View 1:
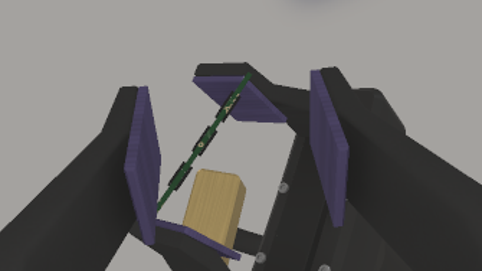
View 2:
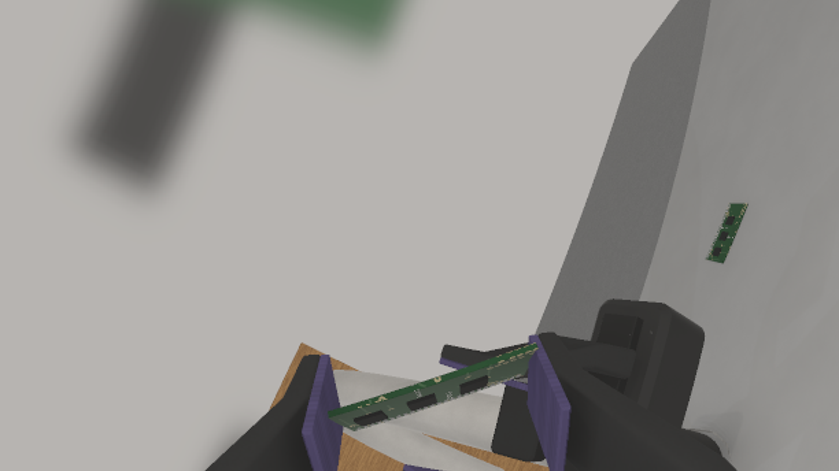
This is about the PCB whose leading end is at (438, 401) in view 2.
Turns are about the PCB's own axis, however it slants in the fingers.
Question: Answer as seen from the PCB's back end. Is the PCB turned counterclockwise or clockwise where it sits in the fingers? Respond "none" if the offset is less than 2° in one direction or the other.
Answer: counterclockwise
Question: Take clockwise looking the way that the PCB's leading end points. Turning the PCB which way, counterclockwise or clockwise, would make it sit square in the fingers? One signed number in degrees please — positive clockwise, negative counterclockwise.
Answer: 12.8
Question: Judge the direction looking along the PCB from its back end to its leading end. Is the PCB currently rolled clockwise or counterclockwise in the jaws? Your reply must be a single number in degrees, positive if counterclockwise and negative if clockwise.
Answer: 12.8
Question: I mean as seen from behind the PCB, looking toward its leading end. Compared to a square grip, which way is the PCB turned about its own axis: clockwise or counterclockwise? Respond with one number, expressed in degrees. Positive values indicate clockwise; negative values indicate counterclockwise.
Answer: -12.8
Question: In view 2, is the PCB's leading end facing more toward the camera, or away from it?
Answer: away
